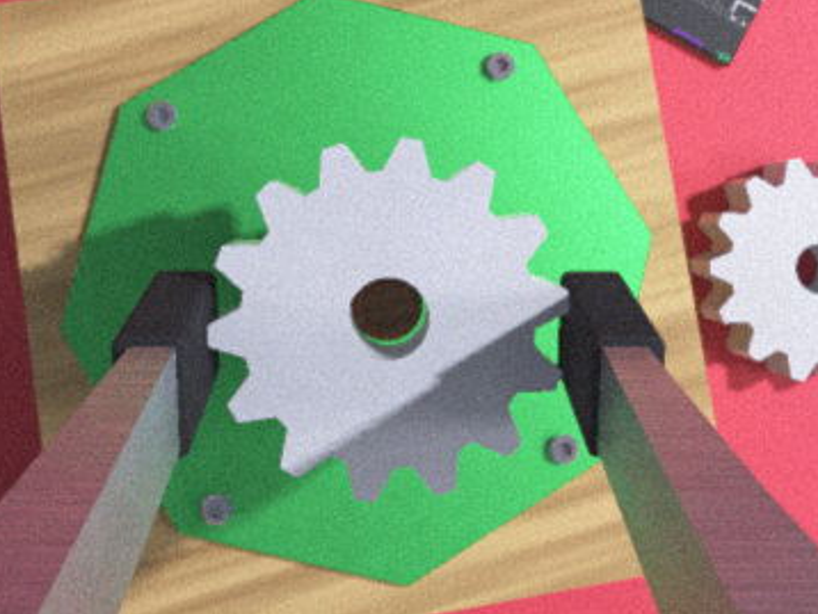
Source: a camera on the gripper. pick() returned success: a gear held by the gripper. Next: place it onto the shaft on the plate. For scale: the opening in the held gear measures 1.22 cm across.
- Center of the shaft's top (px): [387, 305]
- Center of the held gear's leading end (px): [388, 306]
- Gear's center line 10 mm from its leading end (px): [388, 315]
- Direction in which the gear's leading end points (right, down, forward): [0.00, 0.04, 1.00]
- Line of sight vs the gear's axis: 7.2°
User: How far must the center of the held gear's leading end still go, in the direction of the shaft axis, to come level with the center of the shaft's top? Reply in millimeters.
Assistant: Can't tell exactly from nearly end-on: probably 0 to 13 mm. A side view would help.
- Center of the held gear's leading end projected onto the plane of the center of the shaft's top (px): [387, 305]
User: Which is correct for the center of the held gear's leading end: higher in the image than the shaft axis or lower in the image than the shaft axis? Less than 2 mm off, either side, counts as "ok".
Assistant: ok
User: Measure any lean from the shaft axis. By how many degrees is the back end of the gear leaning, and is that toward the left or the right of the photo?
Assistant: 3.3°, toward the left.
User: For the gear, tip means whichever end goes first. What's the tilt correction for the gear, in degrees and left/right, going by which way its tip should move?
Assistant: 3.3° left
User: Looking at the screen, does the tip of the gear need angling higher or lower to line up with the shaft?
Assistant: Lower
